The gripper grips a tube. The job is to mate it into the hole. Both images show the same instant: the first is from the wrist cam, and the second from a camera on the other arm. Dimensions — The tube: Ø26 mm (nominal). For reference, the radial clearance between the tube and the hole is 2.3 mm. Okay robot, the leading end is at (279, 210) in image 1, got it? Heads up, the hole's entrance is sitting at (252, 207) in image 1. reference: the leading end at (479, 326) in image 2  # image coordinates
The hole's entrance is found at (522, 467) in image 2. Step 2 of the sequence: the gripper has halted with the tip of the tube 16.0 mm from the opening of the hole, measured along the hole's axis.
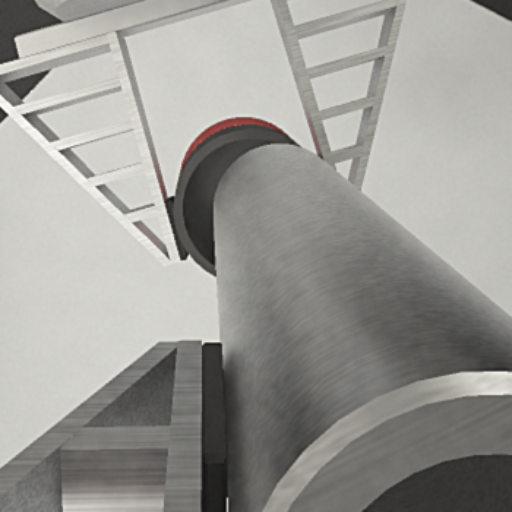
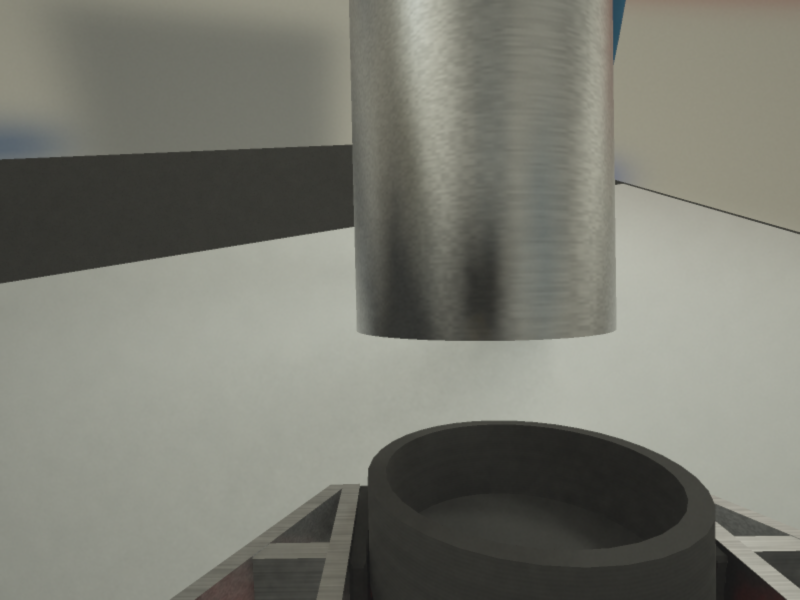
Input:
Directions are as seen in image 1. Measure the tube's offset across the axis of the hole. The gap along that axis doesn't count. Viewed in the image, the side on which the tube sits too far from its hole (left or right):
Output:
Right
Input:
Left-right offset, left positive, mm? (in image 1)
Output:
-4.2 mm
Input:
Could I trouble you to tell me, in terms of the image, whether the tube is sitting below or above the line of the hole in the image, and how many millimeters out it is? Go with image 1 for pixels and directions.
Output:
Above, 3.3 mm
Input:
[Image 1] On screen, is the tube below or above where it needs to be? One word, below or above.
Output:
above
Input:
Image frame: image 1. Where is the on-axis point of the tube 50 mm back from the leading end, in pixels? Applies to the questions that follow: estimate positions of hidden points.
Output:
(331, 314)
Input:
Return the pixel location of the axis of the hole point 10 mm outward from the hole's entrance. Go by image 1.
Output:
(255, 219)
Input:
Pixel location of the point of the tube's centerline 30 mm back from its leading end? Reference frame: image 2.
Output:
(474, 41)
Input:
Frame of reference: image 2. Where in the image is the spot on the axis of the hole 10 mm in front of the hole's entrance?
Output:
(521, 377)
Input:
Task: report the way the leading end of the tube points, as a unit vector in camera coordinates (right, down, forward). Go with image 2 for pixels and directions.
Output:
[0.02, 1.00, 0.02]
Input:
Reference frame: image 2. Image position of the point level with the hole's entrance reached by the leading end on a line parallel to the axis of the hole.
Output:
(482, 475)
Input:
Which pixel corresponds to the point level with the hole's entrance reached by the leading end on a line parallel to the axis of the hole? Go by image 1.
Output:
(271, 192)
